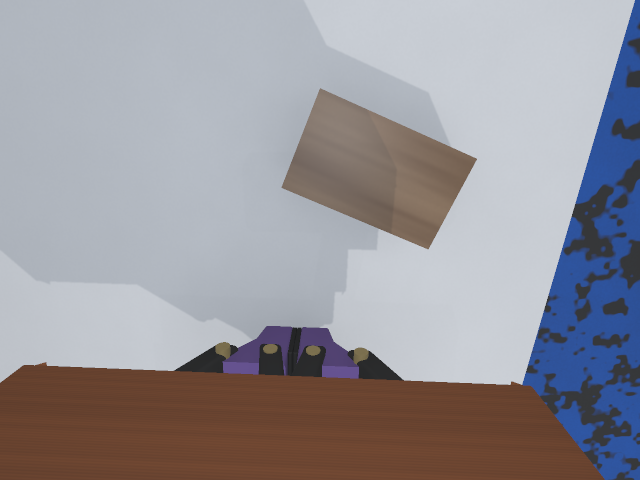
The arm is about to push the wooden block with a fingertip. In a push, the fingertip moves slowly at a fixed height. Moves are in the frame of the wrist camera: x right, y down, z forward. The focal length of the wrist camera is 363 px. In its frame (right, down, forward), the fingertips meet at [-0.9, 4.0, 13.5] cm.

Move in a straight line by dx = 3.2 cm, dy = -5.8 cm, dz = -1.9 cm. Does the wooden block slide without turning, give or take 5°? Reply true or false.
false
